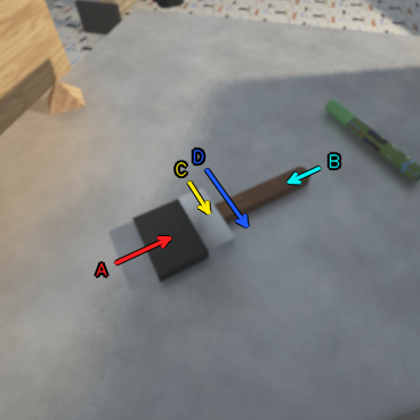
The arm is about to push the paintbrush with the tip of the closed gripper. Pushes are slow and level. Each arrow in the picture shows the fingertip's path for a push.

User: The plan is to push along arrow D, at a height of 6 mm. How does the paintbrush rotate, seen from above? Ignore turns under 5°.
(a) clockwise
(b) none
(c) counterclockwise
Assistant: a
